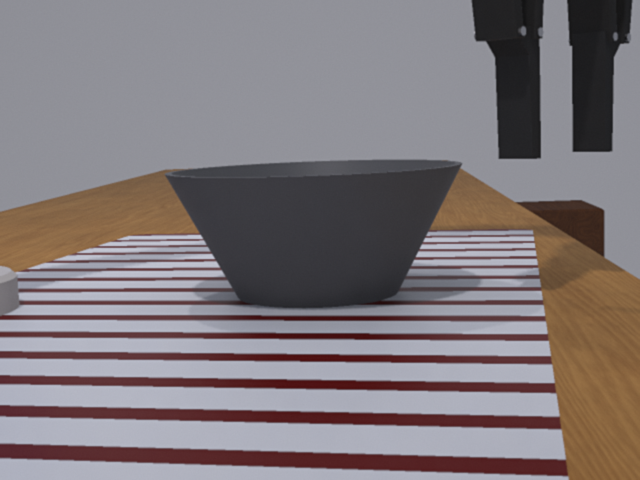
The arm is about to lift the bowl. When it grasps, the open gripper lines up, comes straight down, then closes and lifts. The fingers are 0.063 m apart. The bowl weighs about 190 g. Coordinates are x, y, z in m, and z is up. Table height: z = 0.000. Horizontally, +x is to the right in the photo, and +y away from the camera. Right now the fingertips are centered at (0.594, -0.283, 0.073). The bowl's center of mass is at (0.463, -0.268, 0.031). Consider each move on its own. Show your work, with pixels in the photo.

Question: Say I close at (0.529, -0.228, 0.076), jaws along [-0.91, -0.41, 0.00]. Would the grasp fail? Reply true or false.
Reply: Open fingertips: (378, 152) and (471, 147)
Their height above the table: 0.076 m
Way in: clear.
Between the pads: nothing. They close 0.006 m short of it.
Answer: true

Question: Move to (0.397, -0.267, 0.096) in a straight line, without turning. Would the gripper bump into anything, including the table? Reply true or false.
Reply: Path of the gripper's tip: (557, 155) to (191, 124)
Height above the table: 0.073 m to 0.096 m
Nothing is in the way.
Answer: false

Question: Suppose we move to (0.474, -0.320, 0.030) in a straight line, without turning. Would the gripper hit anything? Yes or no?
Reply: Path of the gripper's tip: (557, 155) to (337, 252)
Height above the table: 0.073 m to 0.030 m
After 0.031 m, a finger hits the bowl at (445, 166).
Answer: Yes

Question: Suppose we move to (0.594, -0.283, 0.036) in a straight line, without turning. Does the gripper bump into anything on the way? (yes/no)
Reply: Path of the gripper's tip: (557, 155) to (558, 223)
Height above the table: 0.073 m to 0.036 m
Nothing is in the way.
Answer: no
